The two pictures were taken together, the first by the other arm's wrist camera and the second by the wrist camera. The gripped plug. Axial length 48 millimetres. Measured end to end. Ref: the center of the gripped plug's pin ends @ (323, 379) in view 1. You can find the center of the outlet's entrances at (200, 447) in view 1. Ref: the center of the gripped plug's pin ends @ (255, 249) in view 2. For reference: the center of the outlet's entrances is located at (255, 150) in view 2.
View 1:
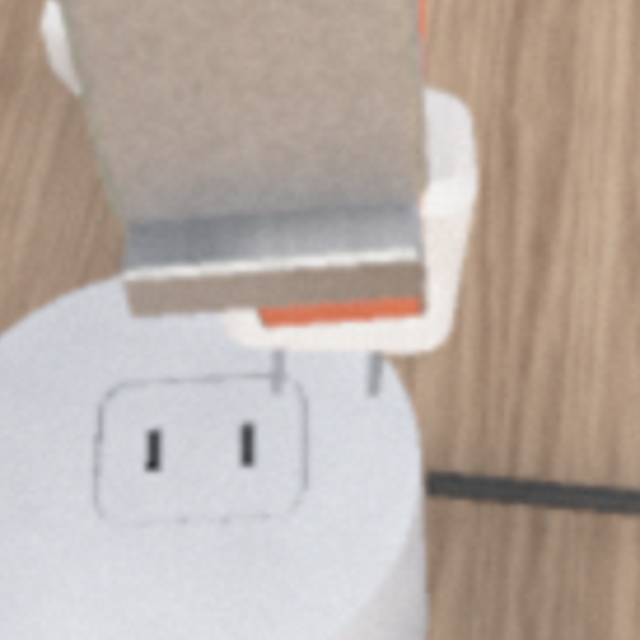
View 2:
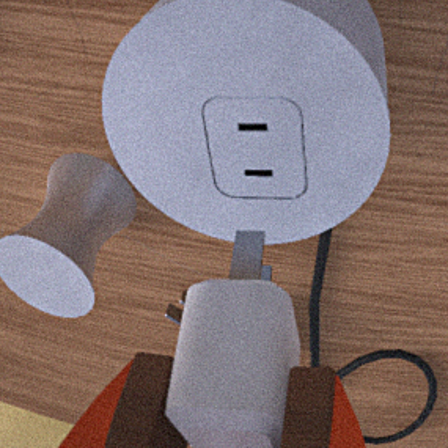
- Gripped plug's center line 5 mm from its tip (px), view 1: (326, 355)
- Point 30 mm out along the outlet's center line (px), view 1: (178, 315)
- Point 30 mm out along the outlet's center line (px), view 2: (230, 240)
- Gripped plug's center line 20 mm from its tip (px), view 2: (246, 324)
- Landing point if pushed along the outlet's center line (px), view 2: (263, 209)
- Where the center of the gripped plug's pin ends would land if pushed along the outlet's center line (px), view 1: (329, 439)
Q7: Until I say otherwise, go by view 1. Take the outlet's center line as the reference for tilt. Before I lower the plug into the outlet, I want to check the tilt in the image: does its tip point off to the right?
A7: No
